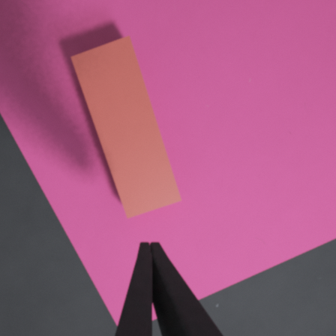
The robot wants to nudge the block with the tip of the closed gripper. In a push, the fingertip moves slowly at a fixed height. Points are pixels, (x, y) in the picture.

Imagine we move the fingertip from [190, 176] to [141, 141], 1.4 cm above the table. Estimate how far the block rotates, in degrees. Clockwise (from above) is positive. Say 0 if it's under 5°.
19
